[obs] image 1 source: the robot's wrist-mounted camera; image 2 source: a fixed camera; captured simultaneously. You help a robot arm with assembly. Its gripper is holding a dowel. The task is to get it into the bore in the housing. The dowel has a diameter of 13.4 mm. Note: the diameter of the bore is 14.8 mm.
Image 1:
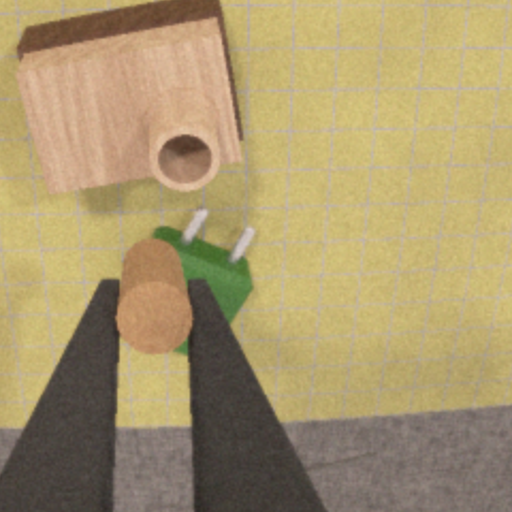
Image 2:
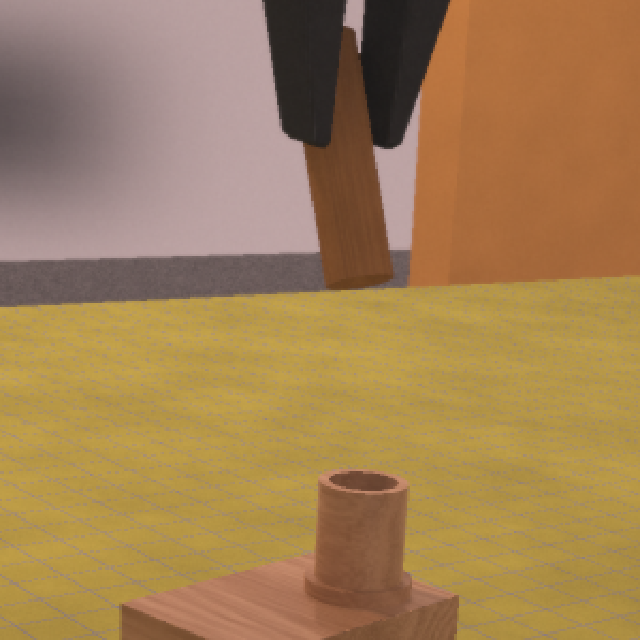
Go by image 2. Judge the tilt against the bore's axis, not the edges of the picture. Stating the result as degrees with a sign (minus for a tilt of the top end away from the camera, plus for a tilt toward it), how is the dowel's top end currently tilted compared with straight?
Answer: -18°
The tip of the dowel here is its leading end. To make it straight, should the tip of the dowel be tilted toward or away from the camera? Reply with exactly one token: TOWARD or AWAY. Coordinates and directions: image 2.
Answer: AWAY
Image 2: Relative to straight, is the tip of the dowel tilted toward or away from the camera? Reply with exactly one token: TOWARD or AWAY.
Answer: TOWARD
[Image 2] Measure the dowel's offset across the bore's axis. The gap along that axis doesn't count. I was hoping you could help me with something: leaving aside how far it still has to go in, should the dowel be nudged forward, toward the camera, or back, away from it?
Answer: back
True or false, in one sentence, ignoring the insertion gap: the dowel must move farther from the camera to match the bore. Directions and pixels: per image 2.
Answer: True, it must move farther from the camera.
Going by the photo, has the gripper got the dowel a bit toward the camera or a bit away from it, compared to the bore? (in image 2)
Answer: A bit toward the camera, 10.9 mm.
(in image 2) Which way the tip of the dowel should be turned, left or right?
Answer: It should be turned to the left.
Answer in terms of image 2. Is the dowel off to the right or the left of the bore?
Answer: It's off to the left.
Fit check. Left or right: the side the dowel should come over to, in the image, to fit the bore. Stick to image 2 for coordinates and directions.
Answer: Right
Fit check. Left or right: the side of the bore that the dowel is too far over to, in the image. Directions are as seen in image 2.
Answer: Left
